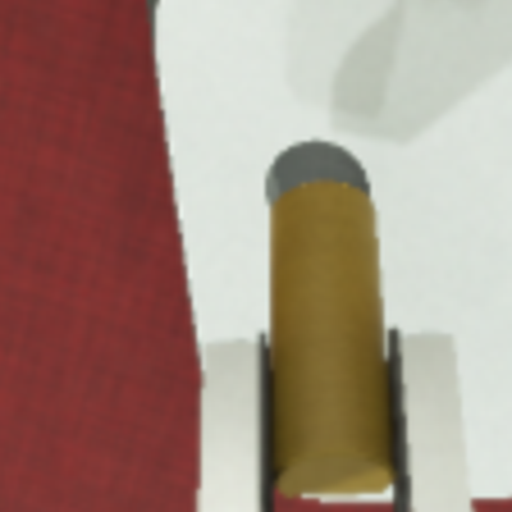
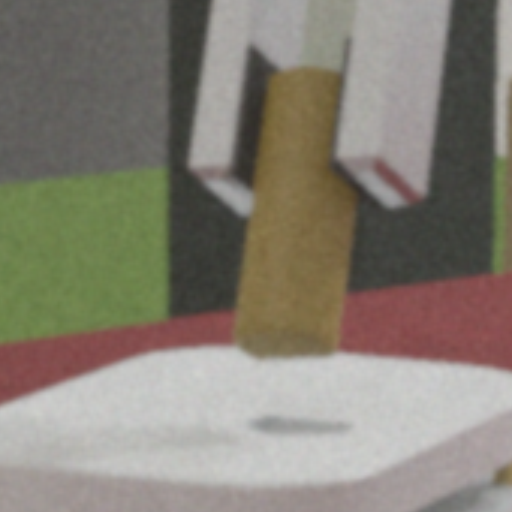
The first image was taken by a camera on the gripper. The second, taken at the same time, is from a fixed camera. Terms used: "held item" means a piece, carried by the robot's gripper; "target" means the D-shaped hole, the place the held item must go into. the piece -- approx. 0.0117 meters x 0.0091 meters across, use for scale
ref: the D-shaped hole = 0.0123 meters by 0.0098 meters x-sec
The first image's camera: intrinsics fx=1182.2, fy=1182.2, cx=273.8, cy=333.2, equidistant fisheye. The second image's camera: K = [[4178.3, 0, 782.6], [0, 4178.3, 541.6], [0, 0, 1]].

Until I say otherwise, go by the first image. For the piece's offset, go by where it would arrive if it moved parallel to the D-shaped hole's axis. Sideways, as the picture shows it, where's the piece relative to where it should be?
Too far right
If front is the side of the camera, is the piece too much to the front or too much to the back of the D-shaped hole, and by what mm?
Too much to the front, 1.1 mm.
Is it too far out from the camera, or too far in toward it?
Too far in toward the camera, 1.1 mm.
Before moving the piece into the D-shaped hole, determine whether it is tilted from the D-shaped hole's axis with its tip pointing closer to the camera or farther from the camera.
closer
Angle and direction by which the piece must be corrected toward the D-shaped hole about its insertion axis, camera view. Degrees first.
5° counterclockwise
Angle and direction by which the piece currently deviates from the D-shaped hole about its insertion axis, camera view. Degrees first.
5° clockwise
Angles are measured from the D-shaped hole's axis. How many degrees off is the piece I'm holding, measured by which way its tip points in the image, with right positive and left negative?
-16°
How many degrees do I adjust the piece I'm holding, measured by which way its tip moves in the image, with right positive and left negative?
16°
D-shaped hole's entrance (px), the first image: (317, 190)
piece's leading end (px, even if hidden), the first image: (322, 212)
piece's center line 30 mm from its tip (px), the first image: (333, 459)
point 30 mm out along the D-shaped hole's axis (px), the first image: (278, 303)
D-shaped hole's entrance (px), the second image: (298, 424)
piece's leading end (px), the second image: (283, 350)
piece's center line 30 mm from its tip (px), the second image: (317, 105)
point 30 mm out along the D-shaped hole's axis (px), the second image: (301, 159)
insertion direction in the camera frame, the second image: [-0.03, 0.98, 0.22]
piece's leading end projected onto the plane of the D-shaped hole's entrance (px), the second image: (283, 424)
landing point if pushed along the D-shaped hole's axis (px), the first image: (331, 185)
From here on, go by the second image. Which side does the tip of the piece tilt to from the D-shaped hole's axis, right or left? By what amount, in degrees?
left, 7°
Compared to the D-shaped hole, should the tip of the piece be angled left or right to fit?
Right.
